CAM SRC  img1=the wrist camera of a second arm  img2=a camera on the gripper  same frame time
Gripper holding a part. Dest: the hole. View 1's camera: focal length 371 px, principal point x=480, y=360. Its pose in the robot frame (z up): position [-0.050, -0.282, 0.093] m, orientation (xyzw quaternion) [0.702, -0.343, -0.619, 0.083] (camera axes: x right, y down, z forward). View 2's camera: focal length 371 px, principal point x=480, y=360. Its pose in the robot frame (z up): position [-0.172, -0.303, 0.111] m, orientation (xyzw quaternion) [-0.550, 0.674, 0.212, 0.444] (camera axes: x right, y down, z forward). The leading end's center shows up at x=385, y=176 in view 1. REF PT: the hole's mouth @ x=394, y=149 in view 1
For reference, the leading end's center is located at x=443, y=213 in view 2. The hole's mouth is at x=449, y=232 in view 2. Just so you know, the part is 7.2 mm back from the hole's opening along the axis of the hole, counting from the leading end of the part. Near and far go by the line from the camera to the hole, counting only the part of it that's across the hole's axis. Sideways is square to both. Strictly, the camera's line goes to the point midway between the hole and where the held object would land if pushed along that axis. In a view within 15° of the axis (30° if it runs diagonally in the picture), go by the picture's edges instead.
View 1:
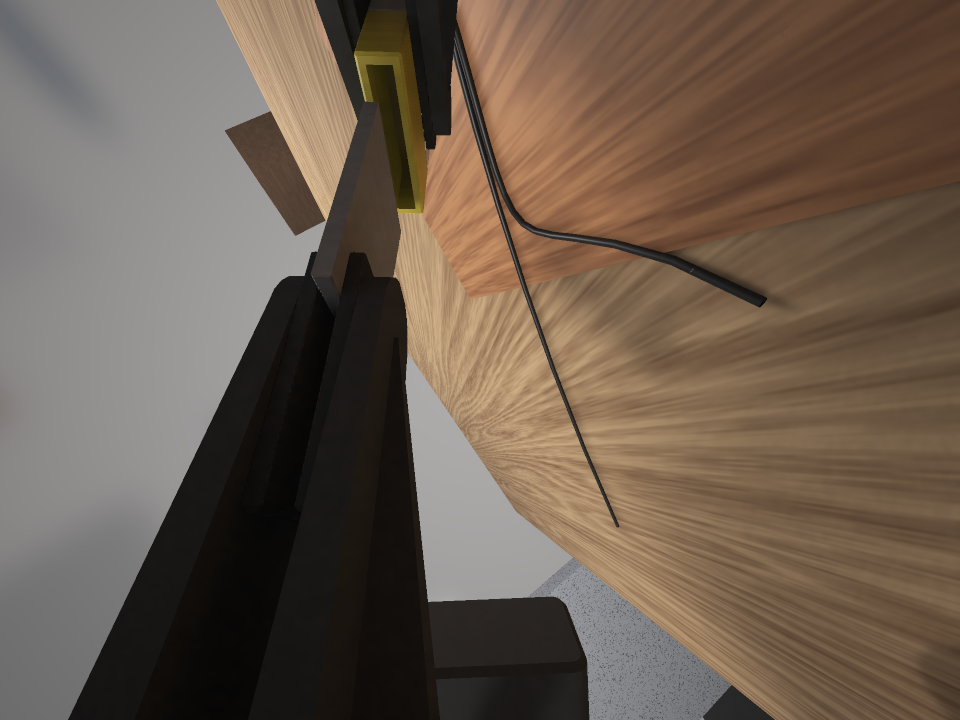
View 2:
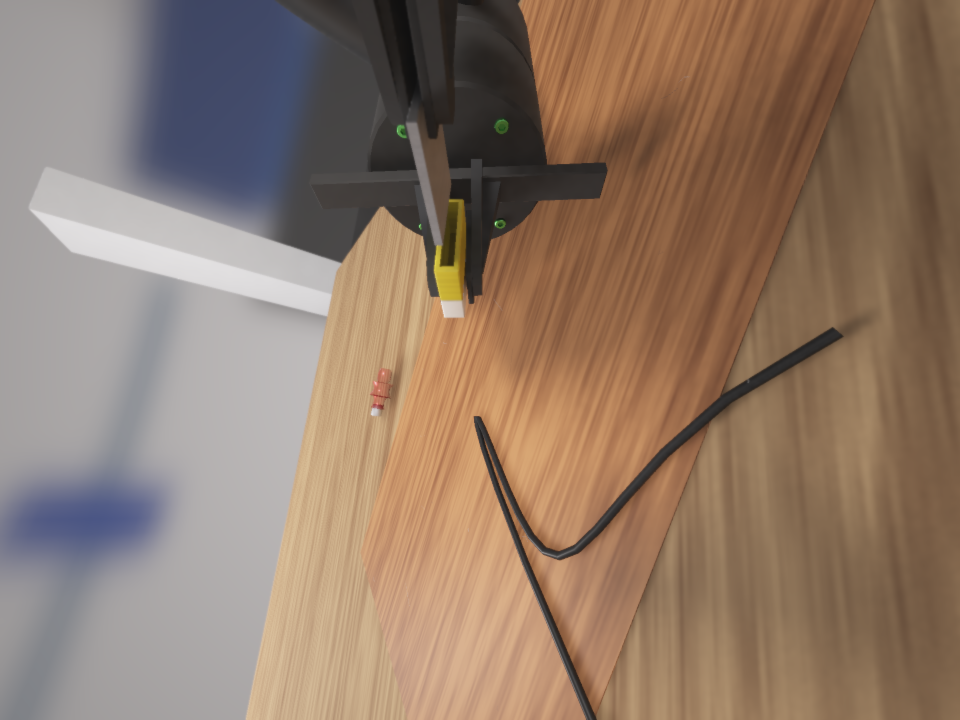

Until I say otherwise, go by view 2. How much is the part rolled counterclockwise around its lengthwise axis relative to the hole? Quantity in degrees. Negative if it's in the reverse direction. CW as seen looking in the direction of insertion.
-2
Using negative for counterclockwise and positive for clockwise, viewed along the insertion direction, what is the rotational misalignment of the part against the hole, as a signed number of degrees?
+2°
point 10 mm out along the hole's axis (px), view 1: x=388, y=186
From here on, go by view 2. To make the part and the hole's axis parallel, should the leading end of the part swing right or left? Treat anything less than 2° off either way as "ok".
ok
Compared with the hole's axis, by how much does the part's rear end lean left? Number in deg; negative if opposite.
2
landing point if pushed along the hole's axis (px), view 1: x=390, y=150
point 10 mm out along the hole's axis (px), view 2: x=445, y=204
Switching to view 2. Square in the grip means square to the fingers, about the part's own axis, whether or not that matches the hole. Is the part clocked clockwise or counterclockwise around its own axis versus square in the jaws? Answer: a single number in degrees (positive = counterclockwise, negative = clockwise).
-2
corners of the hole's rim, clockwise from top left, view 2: x=445, y=202, x=458, y=201, x=453, y=266, x=439, y=266
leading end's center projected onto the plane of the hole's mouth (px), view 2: x=446, y=233
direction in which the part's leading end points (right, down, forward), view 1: [0.03, -0.89, 0.46]
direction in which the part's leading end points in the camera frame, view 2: [0.06, 0.45, 0.89]
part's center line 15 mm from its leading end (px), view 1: x=371, y=241
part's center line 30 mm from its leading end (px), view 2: x=421, y=96
